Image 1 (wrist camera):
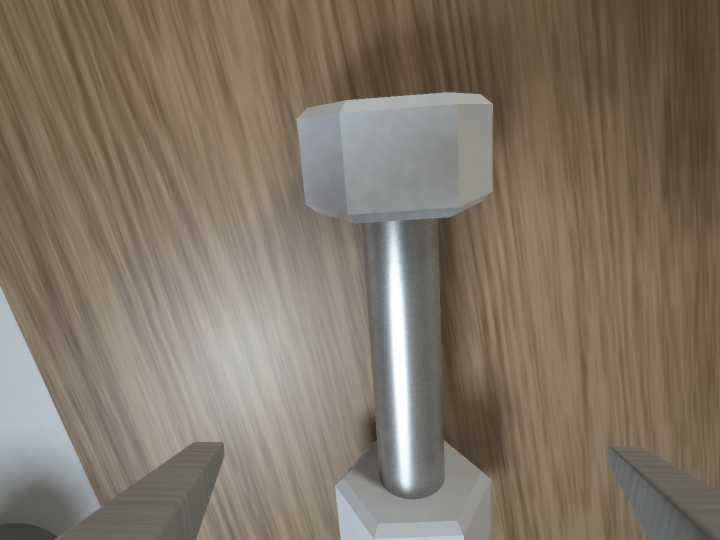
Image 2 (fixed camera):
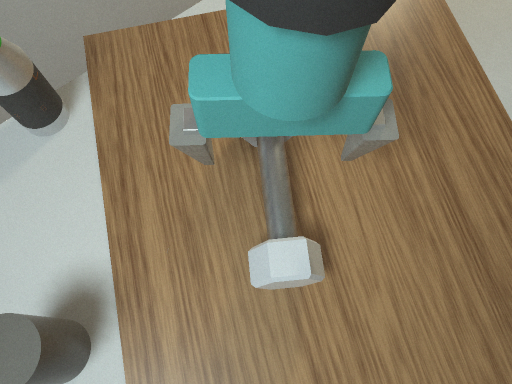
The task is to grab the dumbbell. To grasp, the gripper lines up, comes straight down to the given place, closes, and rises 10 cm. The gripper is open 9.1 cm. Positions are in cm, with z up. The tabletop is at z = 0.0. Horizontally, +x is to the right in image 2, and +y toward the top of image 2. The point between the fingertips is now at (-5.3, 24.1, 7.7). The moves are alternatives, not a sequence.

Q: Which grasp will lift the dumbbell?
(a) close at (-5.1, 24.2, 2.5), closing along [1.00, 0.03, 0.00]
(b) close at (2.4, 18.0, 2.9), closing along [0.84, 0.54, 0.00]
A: (a)
